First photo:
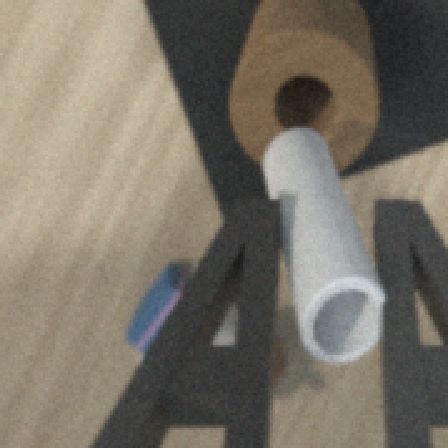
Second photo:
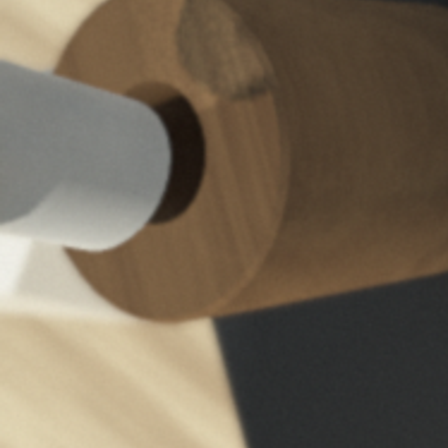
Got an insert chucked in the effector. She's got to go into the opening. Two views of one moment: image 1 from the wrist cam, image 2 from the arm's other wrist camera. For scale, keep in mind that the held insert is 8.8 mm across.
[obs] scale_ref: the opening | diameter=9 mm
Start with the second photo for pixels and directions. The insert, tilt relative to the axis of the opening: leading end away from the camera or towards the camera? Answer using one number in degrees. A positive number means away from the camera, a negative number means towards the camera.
5
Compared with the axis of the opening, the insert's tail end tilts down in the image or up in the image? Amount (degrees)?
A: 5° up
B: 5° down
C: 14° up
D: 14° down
C
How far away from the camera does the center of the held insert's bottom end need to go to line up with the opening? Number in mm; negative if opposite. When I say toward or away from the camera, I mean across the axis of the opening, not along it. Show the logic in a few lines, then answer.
The second photo: leading end at [107, 173], opening at [153, 152]
The first photo: leading end at [296, 159], opening at [304, 105]
Let g be the gap along the axis, d the offset away from the second photo's camera, and s the offset downward in the second photo
s ≈ 1.1 mm
In the second photo it looks 2.4 mm out along the axis: 0.75 g + 0.66 d - 0.01 s = 2.4
In the first photo it looks 6.5 mm out along the axis: 0.45 g - 0.89 d + 0.13 s = 6.5
Solving: g = 6.6 mm, d = -3.8 mm
Answer: 3.8
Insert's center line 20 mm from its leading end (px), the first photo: [333, 281]
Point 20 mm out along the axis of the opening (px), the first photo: [297, 193]
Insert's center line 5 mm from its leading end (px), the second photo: [33, 155]
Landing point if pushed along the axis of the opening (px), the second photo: [199, 167]
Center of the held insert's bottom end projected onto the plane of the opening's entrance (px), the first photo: [299, 133]
